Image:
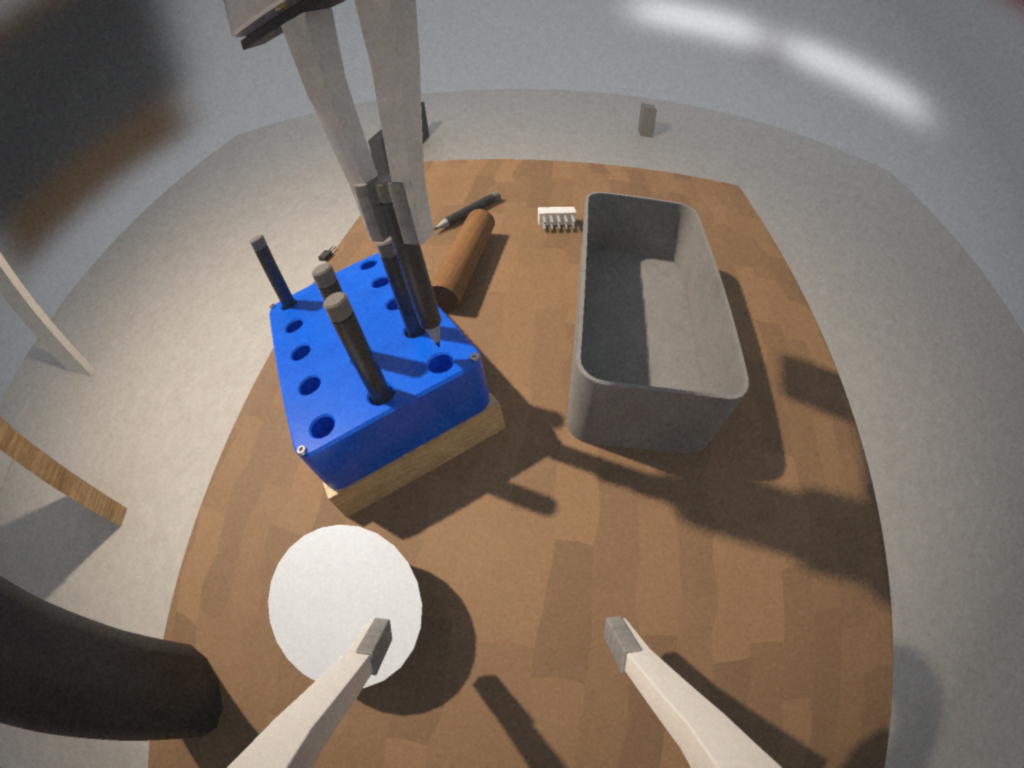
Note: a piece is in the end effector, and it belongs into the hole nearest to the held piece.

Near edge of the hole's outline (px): (443, 371)
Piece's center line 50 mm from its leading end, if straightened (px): (416, 274)
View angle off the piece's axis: 47°
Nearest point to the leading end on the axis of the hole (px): (436, 350)
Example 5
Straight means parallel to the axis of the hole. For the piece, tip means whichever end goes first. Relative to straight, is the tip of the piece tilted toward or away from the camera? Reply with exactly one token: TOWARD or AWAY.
AWAY
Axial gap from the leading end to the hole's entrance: 9.5 mm
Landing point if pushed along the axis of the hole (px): (442, 358)
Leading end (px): (438, 346)
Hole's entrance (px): (440, 362)
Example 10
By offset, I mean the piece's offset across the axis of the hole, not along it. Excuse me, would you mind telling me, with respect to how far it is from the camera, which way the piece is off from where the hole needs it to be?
Too far from the camera
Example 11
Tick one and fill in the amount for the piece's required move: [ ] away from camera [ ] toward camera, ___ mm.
Toward camera, 3.0 mm
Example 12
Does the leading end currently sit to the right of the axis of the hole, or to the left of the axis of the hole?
Right
